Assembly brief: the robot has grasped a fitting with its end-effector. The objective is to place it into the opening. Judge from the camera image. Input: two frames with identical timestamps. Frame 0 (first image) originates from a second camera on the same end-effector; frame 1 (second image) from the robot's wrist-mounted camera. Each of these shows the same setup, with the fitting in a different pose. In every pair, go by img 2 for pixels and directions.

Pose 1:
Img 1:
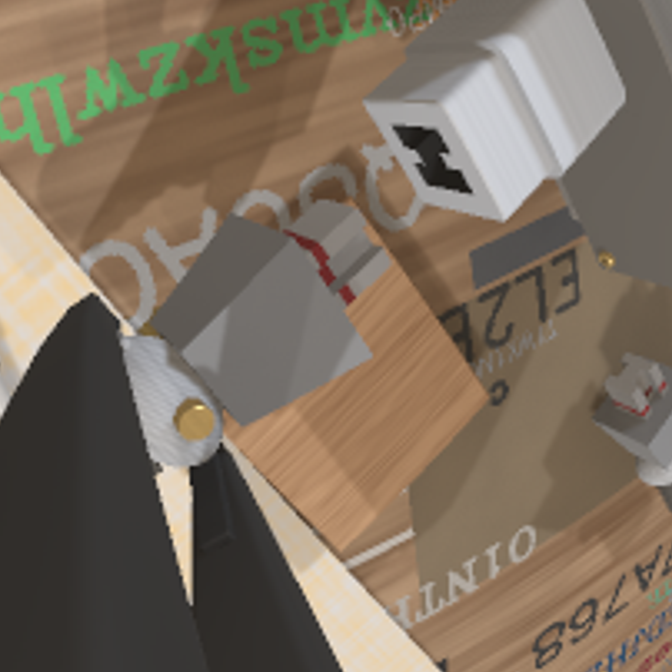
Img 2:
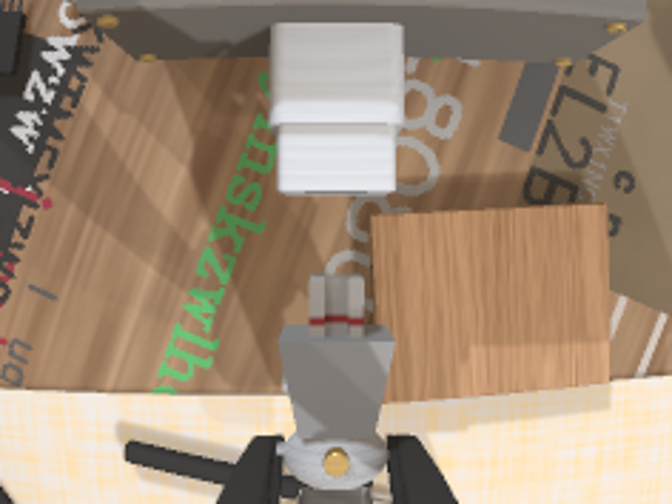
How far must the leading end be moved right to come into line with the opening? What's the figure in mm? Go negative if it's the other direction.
0.0

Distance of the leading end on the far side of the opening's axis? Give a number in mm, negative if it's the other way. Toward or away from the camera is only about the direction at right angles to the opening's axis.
0.0

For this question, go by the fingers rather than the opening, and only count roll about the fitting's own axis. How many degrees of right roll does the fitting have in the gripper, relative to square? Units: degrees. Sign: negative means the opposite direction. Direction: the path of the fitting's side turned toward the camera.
0.0

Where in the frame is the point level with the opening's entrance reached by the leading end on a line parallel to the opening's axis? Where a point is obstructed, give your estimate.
(336, 193)

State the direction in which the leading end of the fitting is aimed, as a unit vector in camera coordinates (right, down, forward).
[0.00, -1.00, -0.03]

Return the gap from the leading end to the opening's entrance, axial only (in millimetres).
20.1 mm

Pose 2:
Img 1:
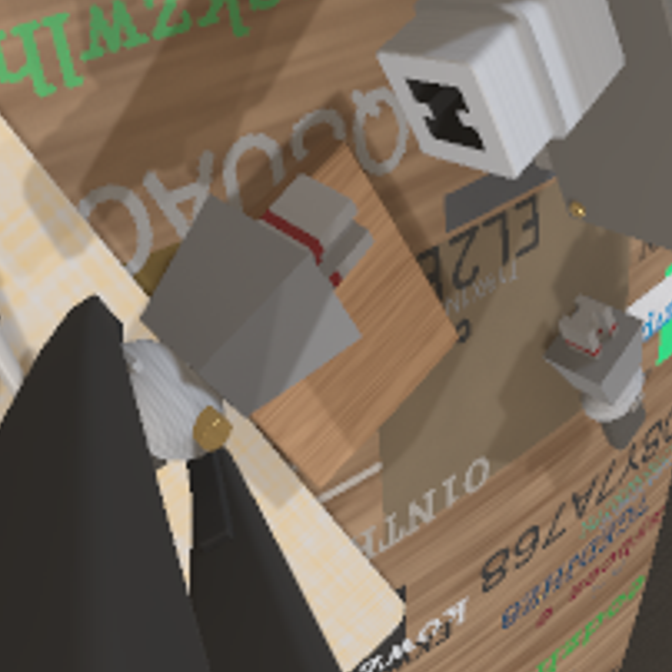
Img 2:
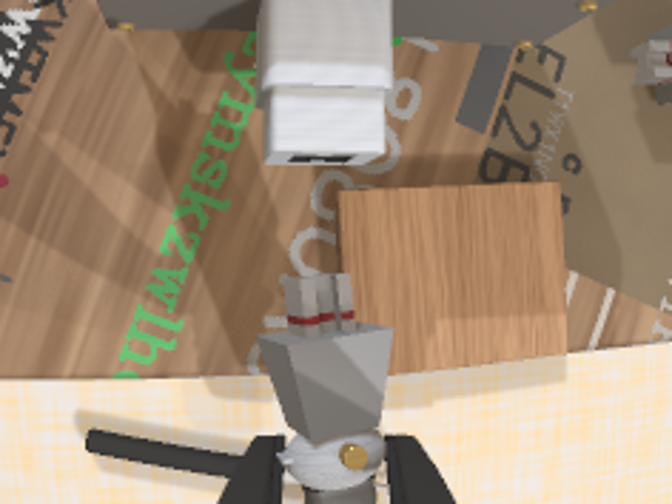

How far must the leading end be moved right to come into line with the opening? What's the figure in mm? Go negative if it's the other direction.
1.5

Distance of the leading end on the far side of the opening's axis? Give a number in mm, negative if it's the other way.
0.5

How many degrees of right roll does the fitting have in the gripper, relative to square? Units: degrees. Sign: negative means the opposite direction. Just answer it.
22.1

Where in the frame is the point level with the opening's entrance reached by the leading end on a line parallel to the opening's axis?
(314, 159)

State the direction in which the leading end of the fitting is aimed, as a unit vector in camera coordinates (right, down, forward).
[-0.11, -0.99, 0.00]

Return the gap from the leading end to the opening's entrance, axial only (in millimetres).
28.7 mm

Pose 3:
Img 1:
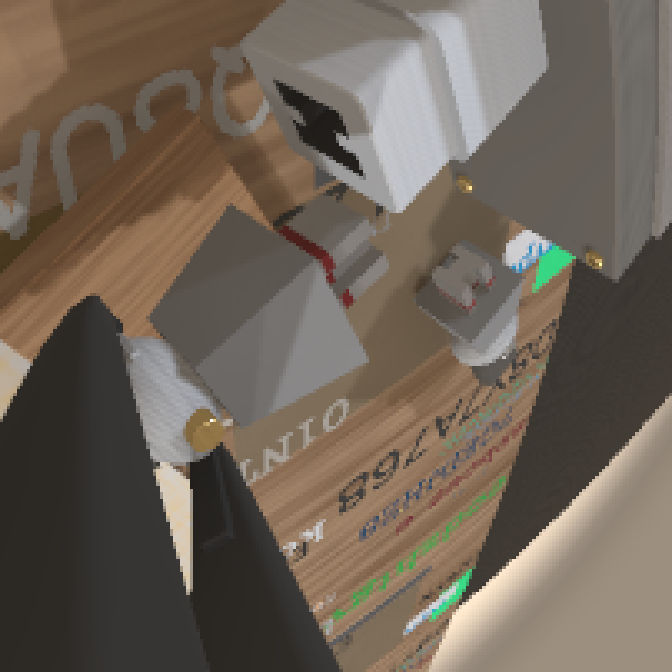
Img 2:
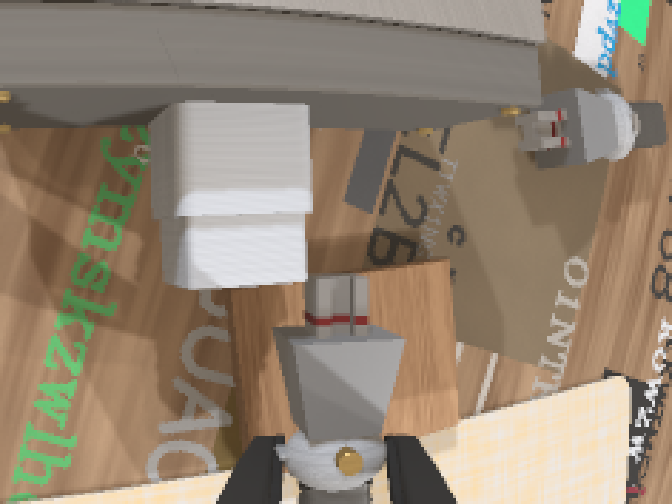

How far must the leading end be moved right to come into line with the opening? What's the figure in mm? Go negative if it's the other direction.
-24.4

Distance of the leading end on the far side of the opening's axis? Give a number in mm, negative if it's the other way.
10.7

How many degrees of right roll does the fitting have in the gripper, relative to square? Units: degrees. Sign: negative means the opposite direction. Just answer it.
15.4

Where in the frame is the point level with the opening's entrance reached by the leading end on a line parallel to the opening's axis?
(335, 273)

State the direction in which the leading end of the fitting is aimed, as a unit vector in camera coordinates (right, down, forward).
[0.00, -1.00, -0.03]

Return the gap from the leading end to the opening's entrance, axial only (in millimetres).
0.5 mm

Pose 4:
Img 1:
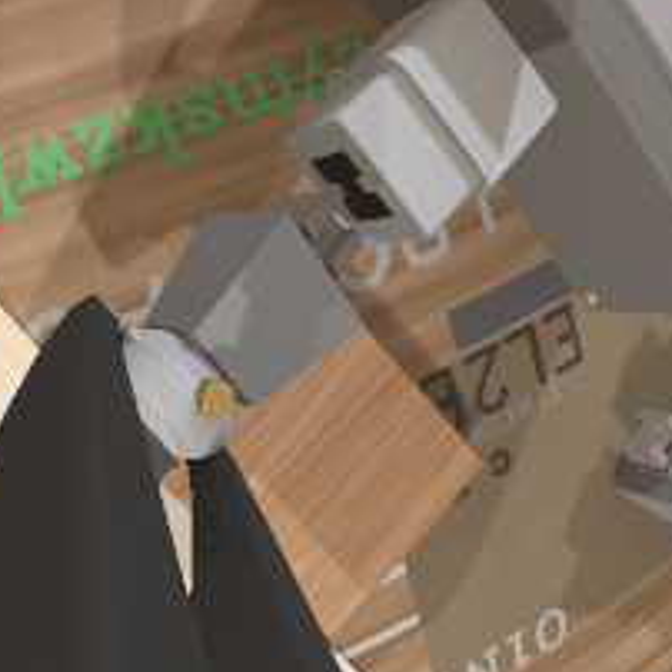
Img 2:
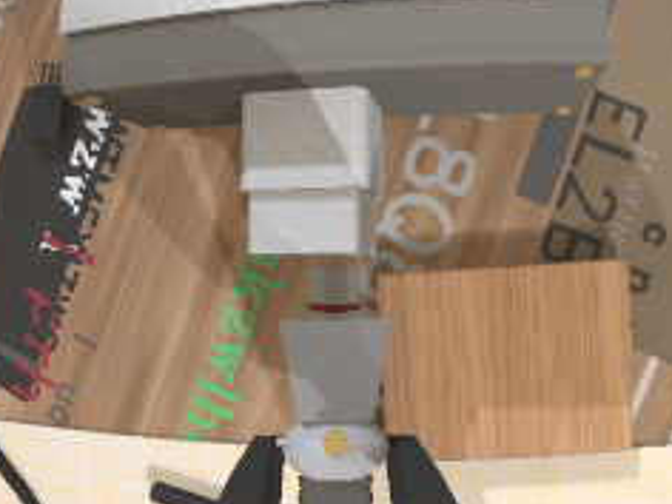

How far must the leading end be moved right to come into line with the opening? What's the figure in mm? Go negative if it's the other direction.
-4.8

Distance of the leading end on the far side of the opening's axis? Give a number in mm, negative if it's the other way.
7.9

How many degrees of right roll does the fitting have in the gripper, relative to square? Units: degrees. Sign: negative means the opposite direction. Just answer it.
0.0

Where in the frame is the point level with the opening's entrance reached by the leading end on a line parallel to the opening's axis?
(334, 255)

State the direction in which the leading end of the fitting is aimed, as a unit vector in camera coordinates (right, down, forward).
[0.00, -0.98, 0.22]

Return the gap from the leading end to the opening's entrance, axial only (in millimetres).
4.0 mm

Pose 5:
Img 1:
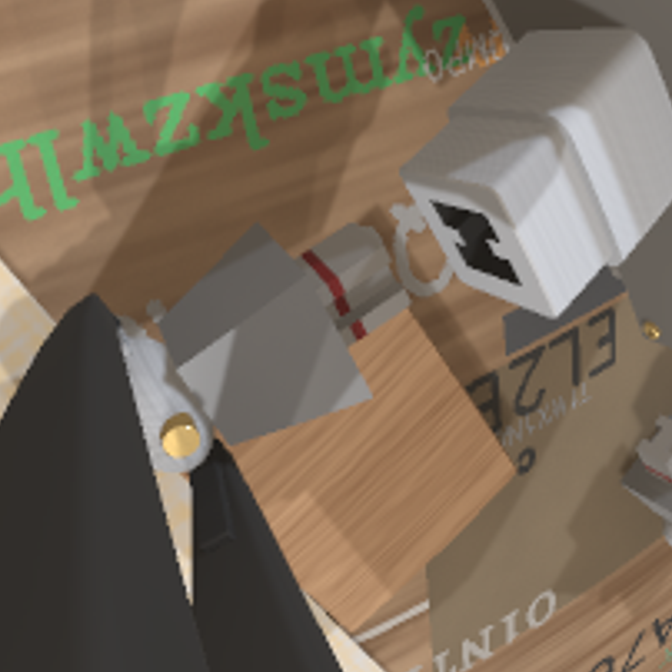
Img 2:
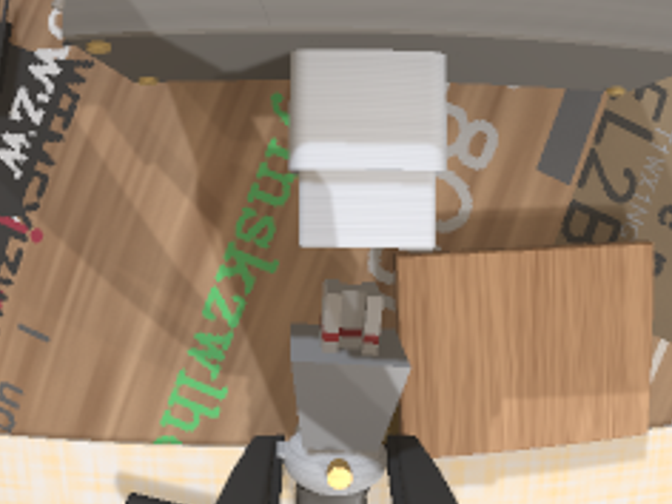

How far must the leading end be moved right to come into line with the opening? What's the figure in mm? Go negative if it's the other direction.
2.4

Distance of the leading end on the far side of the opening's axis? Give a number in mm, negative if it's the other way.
13.0

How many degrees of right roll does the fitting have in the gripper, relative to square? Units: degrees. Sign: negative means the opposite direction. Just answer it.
2.7

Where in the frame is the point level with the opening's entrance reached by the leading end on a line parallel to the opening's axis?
(353, 240)

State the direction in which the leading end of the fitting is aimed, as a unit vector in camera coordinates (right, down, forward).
[0.08, -0.97, -0.21]

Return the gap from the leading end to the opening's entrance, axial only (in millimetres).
10.9 mm
